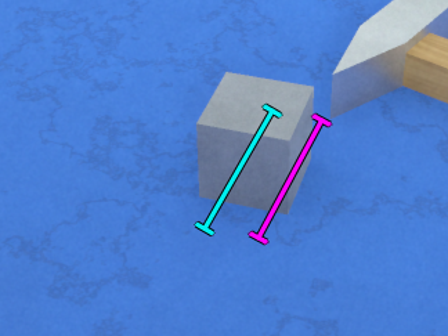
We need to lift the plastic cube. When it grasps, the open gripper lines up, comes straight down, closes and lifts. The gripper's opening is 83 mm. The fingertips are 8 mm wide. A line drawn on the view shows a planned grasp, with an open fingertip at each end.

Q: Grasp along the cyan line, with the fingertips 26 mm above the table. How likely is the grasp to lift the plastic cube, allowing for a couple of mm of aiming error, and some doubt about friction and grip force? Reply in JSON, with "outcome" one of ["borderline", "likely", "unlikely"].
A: {"outcome": "unlikely"}
